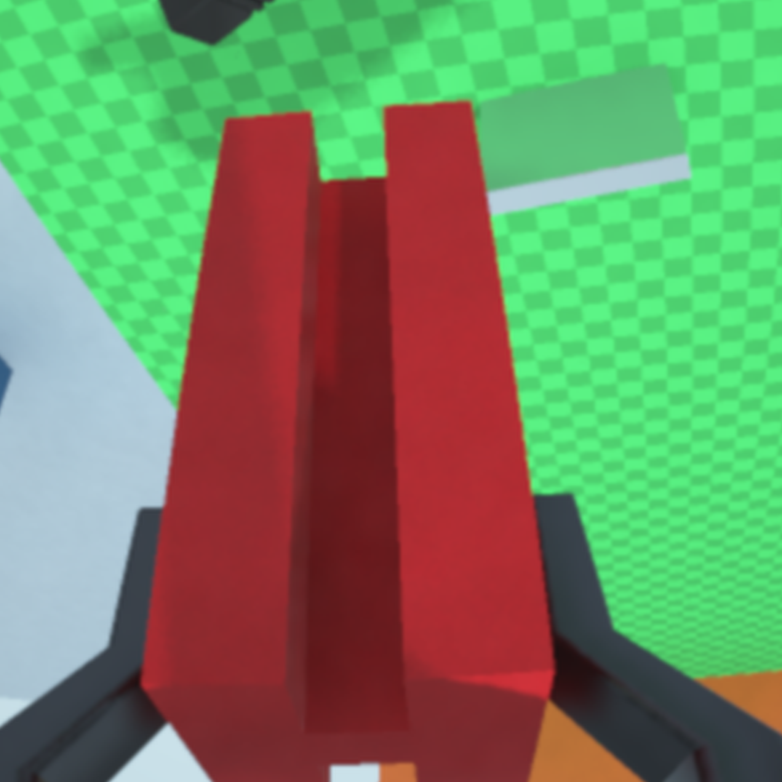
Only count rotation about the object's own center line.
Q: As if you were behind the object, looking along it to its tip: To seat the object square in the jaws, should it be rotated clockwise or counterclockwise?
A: clockwise
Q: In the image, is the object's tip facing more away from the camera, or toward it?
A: away
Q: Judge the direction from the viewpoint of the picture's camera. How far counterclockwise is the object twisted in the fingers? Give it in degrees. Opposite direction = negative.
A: 4
